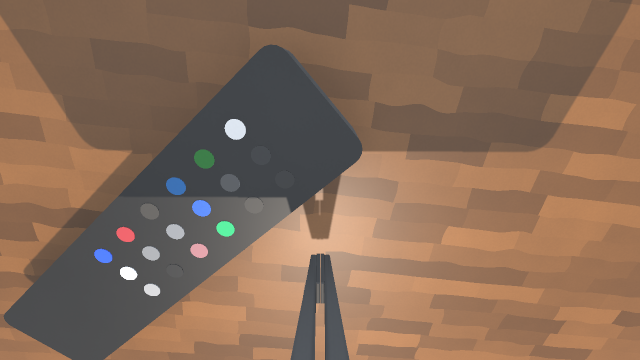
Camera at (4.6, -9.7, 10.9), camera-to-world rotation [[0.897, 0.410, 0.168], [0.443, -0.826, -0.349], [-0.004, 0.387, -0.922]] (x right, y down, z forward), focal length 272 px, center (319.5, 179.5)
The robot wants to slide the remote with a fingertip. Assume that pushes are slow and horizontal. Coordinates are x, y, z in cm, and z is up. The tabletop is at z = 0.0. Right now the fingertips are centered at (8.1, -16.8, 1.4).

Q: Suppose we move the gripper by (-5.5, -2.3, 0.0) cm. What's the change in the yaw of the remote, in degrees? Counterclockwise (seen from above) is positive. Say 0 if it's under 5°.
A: 0
